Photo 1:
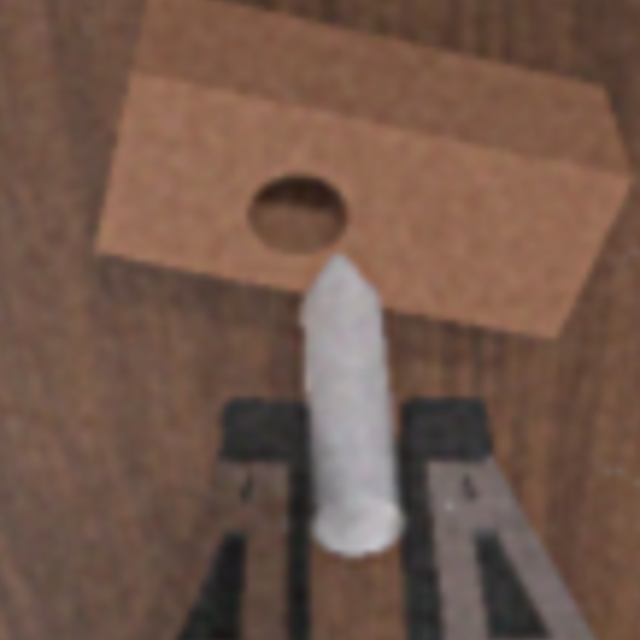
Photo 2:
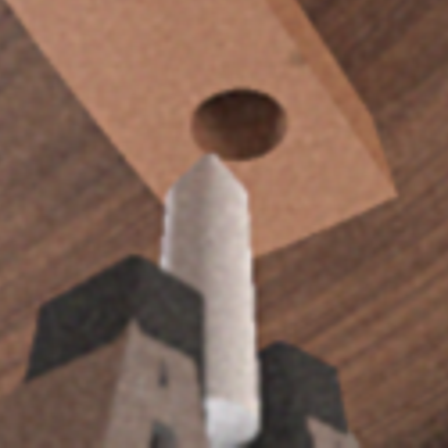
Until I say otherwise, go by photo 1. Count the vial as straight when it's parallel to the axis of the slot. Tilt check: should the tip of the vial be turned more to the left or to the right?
right
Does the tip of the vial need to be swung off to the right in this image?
Yes.
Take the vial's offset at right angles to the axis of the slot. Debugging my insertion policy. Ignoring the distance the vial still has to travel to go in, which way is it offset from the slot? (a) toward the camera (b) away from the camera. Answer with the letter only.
a
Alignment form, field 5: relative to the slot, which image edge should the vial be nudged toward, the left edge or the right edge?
Left edge
